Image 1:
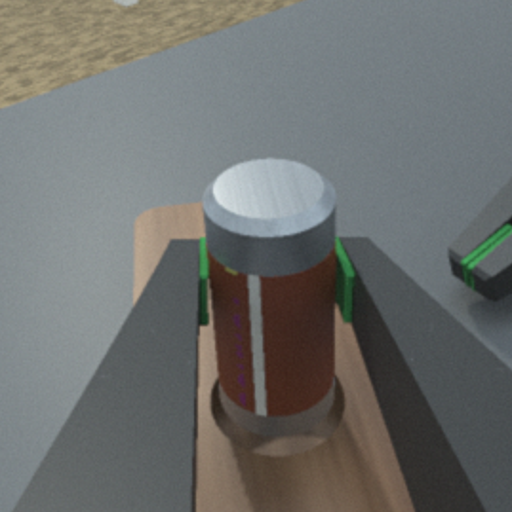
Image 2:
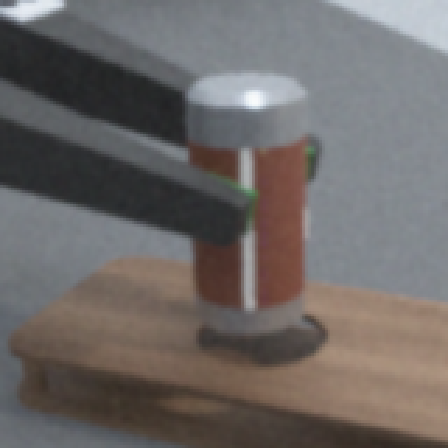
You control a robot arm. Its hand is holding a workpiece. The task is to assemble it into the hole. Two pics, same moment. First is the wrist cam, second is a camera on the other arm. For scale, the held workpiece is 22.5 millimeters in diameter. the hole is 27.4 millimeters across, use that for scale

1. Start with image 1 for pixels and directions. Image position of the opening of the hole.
(277, 397)
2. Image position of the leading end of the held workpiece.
(277, 395)
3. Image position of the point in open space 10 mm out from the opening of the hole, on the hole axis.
(275, 361)
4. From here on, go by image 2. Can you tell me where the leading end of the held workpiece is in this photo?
(250, 317)
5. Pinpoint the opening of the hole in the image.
(261, 334)
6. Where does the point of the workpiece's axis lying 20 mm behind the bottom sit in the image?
(248, 227)
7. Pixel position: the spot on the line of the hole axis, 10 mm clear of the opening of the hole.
(260, 291)
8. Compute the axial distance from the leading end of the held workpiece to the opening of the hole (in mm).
3
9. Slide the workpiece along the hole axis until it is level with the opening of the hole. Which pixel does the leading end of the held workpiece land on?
(251, 332)
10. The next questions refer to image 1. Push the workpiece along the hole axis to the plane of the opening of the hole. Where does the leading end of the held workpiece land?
(277, 407)
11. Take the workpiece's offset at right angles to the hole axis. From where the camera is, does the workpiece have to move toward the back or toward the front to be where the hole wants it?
back
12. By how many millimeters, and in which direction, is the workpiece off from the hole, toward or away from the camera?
3 mm toward the camera
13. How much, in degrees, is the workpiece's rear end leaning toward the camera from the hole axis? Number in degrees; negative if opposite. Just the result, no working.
0
